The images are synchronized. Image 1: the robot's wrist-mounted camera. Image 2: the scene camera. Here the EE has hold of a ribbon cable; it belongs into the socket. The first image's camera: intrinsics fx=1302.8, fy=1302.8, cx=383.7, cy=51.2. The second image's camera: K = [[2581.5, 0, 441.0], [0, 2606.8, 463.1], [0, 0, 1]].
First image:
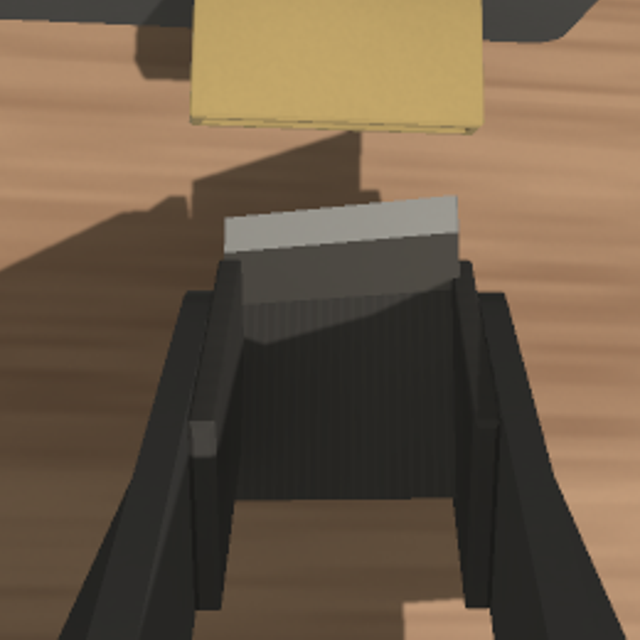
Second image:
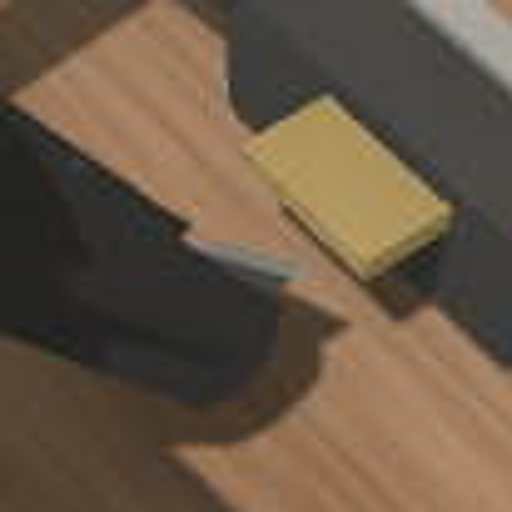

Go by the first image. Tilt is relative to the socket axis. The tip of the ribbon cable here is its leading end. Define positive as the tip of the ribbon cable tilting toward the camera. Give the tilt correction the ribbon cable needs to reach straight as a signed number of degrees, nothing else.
3
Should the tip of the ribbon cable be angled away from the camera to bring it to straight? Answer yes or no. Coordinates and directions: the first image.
no
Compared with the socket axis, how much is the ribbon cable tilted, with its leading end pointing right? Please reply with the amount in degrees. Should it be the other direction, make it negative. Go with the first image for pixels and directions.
0
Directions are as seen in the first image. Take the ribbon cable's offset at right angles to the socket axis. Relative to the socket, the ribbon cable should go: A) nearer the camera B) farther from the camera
A
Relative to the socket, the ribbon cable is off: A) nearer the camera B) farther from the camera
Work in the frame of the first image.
B
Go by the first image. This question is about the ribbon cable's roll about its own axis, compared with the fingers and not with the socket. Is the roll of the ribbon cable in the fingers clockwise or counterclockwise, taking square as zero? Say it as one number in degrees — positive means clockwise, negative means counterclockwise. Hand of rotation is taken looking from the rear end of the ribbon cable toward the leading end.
-24
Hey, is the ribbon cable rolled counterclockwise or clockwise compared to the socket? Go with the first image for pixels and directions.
counterclockwise
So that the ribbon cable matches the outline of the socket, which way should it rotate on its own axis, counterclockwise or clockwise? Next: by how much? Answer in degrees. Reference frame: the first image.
clockwise, 31 deg
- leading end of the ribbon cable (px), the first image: (337, 207)
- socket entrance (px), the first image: (336, 126)
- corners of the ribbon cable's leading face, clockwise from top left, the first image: (229, 217), (451, 195), (453, 196), (232, 218)
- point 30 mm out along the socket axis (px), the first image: (333, 408)
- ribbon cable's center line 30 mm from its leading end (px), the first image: (337, 492)
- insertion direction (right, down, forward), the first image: [0.00, -0.96, 0.28]
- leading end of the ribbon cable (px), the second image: (263, 254)
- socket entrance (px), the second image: (301, 212)
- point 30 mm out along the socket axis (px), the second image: (150, 302)
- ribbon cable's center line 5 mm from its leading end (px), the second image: (238, 268)
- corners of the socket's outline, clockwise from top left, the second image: (246, 155), (358, 262), (358, 270), (246, 163)
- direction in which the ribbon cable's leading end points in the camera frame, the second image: [0.76, -0.47, 0.44]
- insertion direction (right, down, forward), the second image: [0.77, -0.50, 0.40]
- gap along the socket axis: 8.4 mm
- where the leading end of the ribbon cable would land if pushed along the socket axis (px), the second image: (304, 230)
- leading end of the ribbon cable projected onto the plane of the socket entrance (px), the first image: (338, 133)
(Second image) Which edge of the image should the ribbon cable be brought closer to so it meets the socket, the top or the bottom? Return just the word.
top
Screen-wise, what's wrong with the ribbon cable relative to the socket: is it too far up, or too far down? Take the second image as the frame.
It's too far down on the screen.
